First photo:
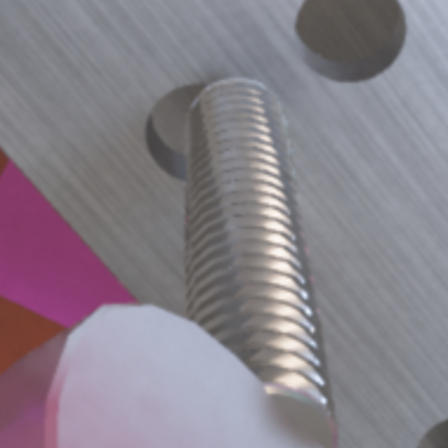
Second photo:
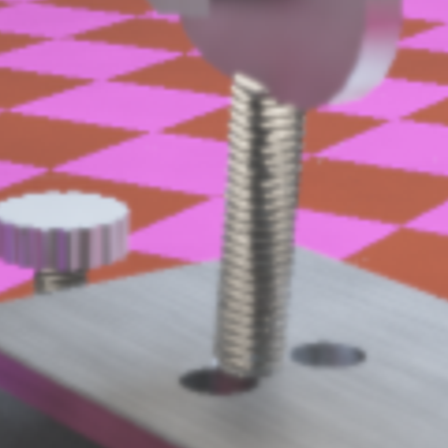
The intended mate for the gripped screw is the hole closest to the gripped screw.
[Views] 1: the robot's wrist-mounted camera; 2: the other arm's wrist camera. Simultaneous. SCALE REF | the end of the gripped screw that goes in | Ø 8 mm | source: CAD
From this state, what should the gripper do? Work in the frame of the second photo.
Swing the gripped screw's back end 3° left and 7° farther from the camera, pivoting on its tip. Shift the gripped screw 3.0 mm left and 1.9 mm closer to the camera. Then push it straight in.
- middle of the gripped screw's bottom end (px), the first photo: (236, 120)
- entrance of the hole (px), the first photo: (199, 134)
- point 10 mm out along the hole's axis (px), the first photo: (191, 192)
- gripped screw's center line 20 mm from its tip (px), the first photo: (249, 289)
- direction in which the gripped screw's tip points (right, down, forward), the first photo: [-0.06, -0.42, 0.90]
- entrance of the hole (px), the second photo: (219, 381)
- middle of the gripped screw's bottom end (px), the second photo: (247, 362)
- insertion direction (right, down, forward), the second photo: [-0.01, 0.96, 0.27]
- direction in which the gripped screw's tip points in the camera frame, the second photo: [-0.06, 0.92, 0.39]
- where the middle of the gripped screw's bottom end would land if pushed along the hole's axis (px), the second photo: (247, 375)
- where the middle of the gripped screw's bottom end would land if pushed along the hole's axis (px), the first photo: (236, 113)
